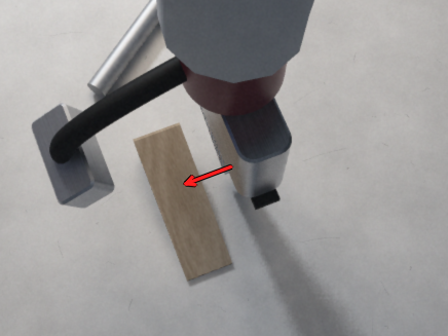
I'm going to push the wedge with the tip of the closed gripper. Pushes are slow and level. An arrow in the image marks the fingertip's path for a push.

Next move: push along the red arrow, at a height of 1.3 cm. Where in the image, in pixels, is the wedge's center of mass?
(176, 187)

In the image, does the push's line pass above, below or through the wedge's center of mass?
Through it

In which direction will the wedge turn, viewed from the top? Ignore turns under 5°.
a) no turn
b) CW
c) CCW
a
